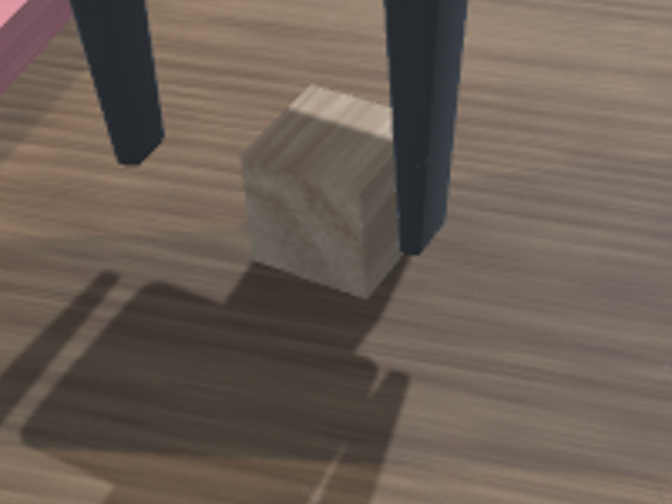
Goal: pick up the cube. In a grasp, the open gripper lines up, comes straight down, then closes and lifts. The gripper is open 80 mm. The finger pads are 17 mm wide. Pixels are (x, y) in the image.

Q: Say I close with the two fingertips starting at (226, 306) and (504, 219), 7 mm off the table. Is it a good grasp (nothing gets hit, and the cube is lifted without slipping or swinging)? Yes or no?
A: No
